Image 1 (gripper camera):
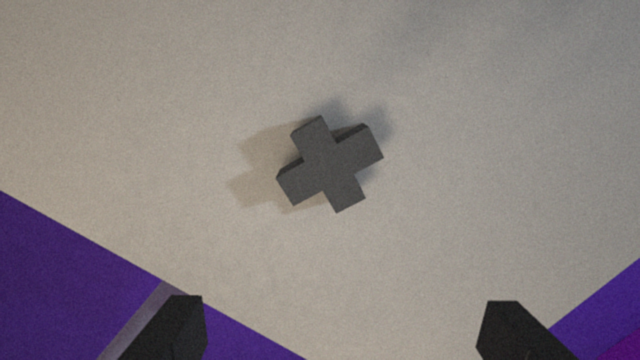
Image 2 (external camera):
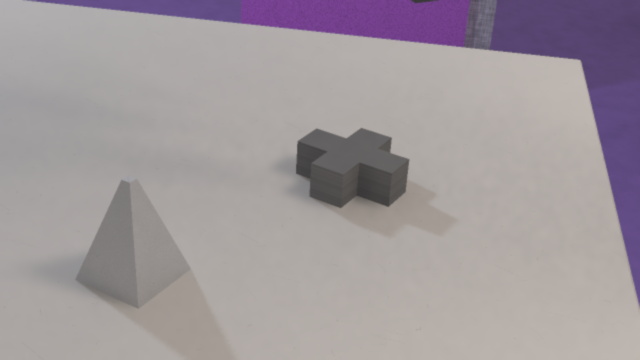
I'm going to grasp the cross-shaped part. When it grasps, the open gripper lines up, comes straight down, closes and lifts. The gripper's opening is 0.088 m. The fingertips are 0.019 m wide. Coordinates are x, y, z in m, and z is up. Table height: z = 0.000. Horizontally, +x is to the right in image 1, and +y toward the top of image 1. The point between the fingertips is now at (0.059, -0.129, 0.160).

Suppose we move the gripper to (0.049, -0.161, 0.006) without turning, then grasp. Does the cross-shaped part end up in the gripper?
No

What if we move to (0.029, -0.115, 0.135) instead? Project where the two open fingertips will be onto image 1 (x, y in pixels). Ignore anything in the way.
(150, 239) and (375, 243)

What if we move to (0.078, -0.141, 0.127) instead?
(282, 281) and (475, 284)

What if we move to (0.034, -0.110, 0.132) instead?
(166, 224) and (387, 229)

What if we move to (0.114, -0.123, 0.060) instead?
(347, 191) and (477, 194)
